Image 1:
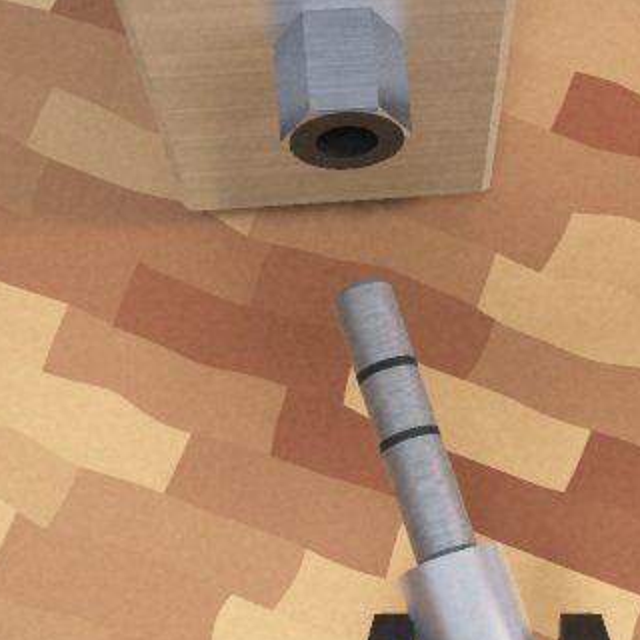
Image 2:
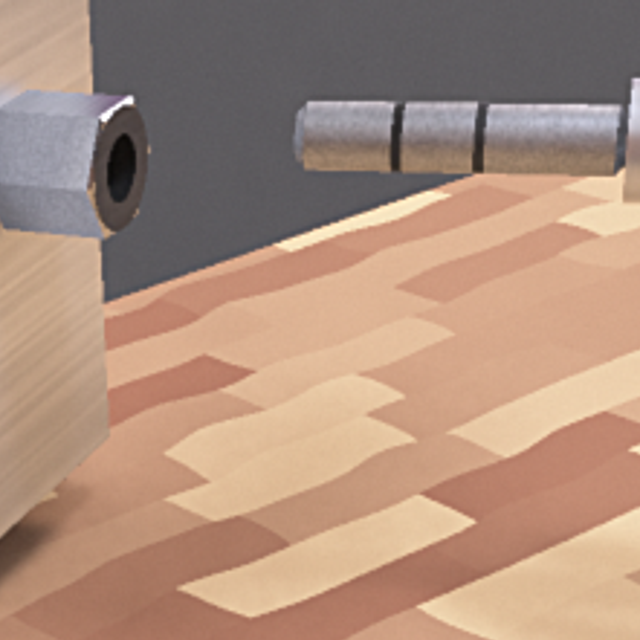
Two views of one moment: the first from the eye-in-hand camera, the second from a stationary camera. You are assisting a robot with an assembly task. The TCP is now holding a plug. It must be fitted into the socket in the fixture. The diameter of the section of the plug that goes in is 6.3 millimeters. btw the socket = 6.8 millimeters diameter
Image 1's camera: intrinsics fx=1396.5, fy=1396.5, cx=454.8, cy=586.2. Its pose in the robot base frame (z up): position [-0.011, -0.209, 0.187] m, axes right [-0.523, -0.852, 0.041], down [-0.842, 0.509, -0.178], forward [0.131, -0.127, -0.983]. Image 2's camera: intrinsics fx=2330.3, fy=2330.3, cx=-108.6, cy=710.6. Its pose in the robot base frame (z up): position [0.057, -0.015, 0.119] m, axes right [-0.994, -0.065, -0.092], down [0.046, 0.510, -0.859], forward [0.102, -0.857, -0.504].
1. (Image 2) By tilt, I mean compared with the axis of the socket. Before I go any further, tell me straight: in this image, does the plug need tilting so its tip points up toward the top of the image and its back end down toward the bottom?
Yes
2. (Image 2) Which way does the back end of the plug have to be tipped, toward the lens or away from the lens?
Toward the lens
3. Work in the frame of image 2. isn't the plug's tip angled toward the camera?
yes
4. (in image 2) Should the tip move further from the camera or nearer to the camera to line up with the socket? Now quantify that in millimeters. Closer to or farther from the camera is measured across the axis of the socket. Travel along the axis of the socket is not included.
Further, 1.5 mm
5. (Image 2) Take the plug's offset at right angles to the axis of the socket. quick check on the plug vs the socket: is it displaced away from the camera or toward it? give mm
toward the camera, 1.5 mm
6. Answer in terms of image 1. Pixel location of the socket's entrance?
[346, 141]
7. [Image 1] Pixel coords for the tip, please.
[359, 288]
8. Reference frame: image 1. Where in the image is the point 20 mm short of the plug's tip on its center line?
[419, 469]
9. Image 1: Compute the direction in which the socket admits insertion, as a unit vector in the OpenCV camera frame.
[-0.09, -0.98, 0.17]
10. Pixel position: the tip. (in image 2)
[297, 135]
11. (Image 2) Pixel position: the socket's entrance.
[121, 168]
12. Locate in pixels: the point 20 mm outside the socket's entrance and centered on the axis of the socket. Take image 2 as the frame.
[311, 184]
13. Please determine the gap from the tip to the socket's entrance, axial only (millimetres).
18.7 mm
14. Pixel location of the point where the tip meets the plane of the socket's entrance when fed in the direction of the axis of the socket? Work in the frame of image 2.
[119, 122]
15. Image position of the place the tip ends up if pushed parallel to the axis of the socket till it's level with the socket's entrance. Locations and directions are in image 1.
[345, 119]
